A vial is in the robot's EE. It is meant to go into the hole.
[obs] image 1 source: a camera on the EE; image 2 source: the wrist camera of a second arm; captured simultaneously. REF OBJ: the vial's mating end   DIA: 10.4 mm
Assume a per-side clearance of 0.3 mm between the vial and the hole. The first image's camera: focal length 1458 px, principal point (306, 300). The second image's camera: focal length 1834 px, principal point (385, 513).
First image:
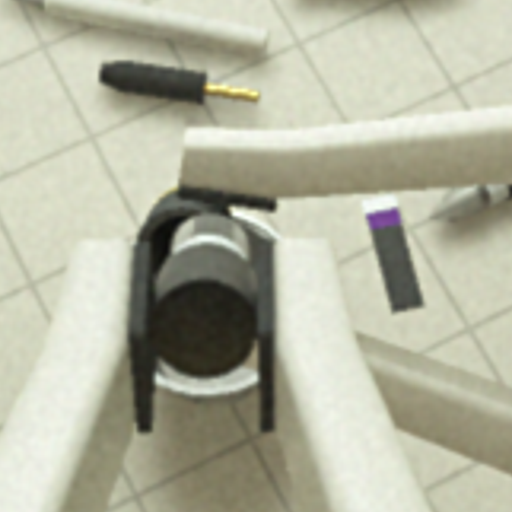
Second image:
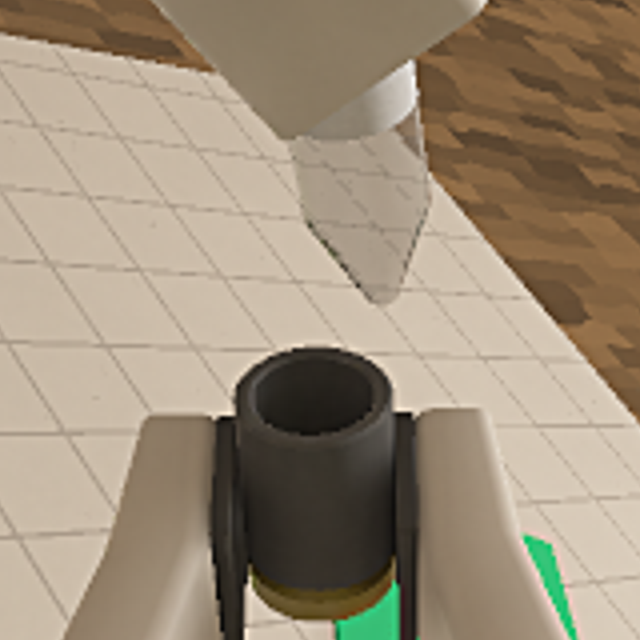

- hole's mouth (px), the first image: (182, 252)
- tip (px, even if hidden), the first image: (212, 231)
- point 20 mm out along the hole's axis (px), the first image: (173, 279)
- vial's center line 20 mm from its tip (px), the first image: (208, 277)
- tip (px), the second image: (382, 295)
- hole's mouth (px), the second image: (313, 393)
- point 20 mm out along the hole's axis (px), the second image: (303, 206)
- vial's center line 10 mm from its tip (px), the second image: (365, 197)
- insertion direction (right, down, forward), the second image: [0.02, 0.73, 0.68]
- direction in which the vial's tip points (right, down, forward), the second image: [0.13, 0.70, 0.71]
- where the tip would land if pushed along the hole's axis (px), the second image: (385, 422)
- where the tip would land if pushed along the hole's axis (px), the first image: (216, 215)
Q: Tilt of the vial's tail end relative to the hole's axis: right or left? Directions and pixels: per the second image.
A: left
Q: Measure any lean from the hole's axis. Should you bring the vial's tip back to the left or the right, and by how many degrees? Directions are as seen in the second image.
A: The left, 7°
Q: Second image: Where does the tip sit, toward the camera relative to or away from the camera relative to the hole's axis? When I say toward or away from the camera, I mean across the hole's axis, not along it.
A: toward
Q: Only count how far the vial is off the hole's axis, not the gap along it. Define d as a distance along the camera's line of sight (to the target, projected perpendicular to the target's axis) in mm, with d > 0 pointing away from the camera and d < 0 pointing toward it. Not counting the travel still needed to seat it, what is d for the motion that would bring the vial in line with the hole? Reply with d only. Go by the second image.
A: 4
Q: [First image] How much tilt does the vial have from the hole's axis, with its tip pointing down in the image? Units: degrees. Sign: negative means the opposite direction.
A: -7
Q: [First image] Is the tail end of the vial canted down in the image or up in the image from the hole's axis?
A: down
